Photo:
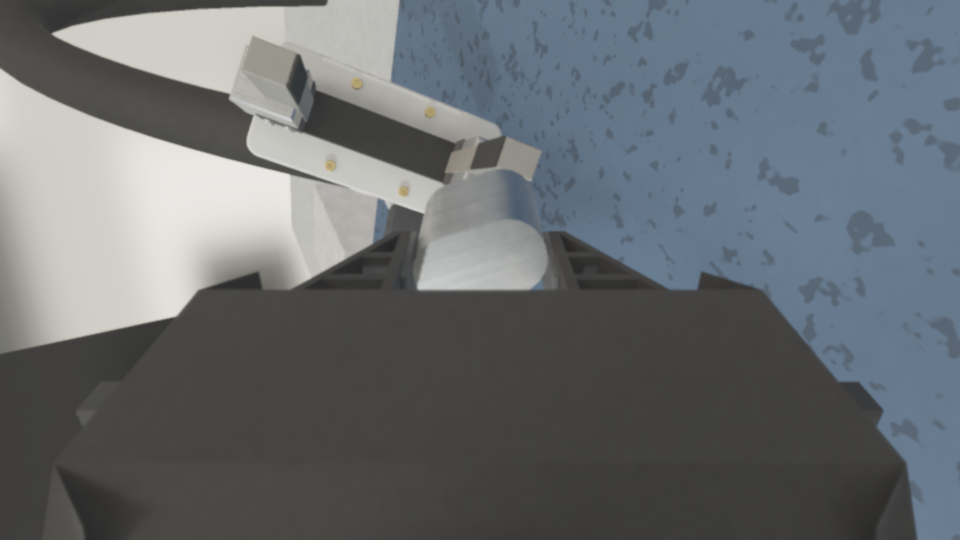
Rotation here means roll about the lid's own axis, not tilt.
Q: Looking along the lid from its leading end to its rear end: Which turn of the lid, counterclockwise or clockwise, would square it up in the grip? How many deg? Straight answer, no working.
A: 19° counterclockwise
